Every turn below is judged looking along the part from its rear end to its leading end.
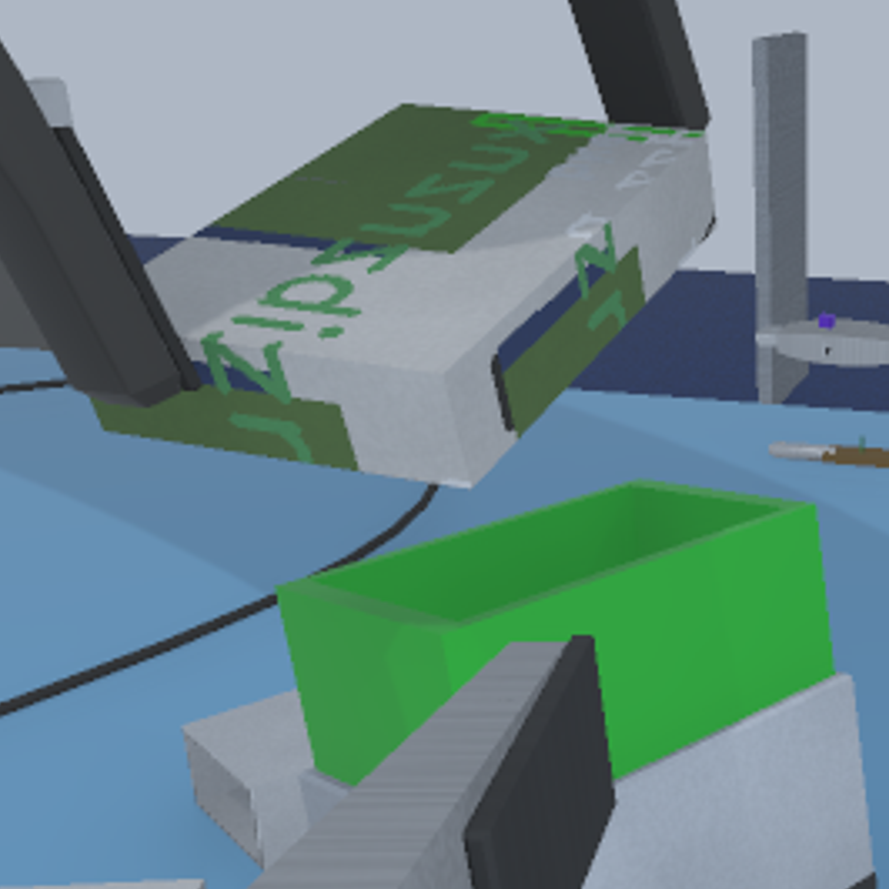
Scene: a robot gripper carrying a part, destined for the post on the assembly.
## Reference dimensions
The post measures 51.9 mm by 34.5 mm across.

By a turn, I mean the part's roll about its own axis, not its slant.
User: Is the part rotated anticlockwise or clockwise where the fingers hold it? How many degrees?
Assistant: anticlockwise, 18 deg
